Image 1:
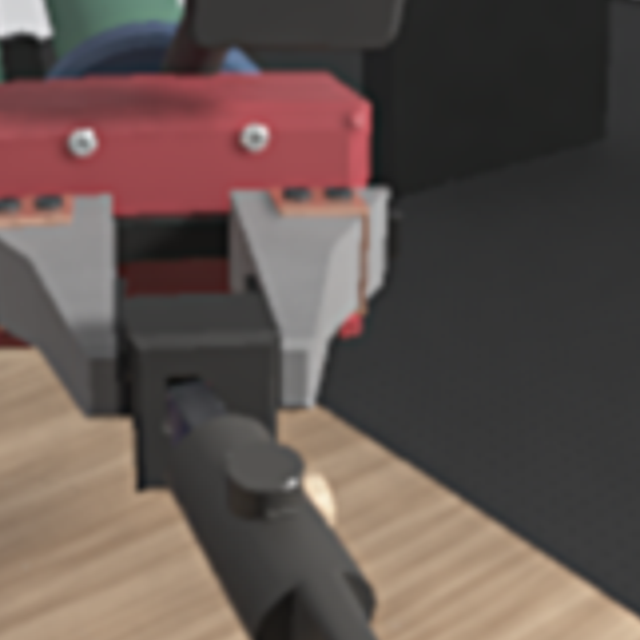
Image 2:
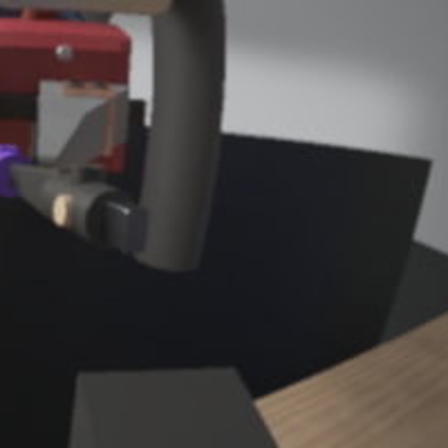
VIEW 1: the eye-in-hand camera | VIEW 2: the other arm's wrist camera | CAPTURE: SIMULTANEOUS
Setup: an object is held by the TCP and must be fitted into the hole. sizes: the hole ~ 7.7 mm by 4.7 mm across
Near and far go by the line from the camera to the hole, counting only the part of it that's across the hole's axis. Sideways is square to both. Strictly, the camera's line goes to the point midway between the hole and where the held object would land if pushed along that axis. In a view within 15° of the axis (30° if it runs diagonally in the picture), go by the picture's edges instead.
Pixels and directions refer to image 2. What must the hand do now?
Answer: Swing the object's tail end 17.5° to the right, pivoting on its tip. Twist it 3.6° clockwise, as seen from its tail end. Shift the object 8.0 mm to the left and 11.3 mm away from the viewer. Then slide it straight in.
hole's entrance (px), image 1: [183, 405]
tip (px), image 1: [188, 412]
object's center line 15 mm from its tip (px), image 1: [244, 504]
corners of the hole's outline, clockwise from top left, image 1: [164, 378], [201, 377], [202, 430], [166, 432]
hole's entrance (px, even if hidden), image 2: [166, 423]
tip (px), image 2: [137, 231]
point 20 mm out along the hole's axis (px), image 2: [133, 339]
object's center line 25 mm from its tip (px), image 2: [74, 203]
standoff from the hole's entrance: 30.5 mm
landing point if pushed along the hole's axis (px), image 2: [196, 332]
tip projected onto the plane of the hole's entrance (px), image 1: [171, 305]
